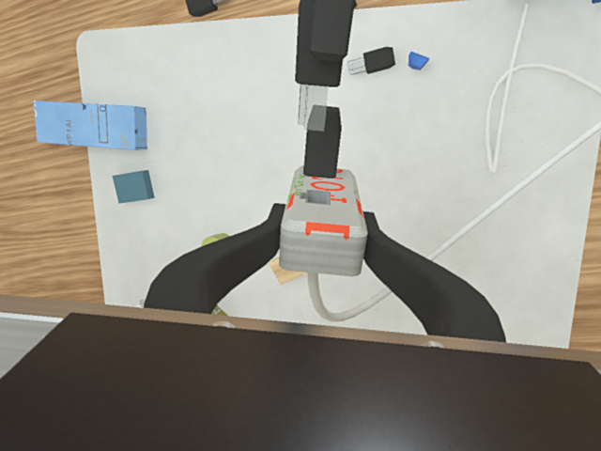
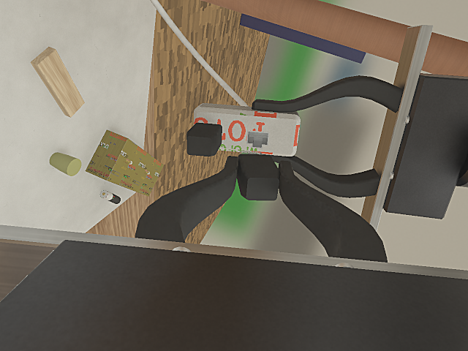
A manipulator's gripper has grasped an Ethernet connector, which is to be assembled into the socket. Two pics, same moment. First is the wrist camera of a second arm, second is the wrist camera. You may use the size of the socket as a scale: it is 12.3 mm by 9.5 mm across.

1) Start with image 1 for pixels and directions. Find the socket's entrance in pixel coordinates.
[318, 197]
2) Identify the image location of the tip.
[314, 123]
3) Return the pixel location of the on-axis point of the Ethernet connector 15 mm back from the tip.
[318, 78]
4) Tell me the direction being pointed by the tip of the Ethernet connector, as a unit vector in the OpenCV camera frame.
[-0.07, 0.80, 0.60]
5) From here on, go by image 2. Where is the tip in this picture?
[249, 156]
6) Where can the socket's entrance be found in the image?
[257, 138]
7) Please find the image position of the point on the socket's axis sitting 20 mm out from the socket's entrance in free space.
[255, 148]
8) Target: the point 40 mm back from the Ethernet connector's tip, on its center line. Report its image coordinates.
[262, 188]
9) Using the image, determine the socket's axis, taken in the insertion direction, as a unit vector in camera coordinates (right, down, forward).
[0.11, -0.39, 0.92]
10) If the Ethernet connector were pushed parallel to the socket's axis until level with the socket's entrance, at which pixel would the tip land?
[252, 143]
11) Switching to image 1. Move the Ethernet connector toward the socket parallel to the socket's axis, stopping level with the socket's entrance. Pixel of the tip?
[308, 193]
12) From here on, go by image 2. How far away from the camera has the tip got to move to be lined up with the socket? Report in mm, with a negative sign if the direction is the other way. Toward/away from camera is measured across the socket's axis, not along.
-4.0
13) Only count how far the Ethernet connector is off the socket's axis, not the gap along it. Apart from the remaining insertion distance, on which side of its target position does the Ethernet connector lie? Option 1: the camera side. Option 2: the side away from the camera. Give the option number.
2
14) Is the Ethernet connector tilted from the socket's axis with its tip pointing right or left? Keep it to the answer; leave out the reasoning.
Left
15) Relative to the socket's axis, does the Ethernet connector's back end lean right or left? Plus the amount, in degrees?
Right, 12°
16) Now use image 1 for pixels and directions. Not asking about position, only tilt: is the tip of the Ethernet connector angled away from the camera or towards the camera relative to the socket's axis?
Away
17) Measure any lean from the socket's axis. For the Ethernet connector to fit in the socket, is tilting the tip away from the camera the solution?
No
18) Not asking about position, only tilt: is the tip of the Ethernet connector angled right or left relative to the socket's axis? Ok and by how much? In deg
0°
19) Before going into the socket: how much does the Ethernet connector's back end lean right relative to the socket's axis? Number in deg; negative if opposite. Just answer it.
0
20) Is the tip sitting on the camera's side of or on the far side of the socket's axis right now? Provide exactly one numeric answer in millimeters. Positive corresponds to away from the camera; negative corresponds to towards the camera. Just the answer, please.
2.9
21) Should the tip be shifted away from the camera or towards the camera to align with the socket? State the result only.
Towards
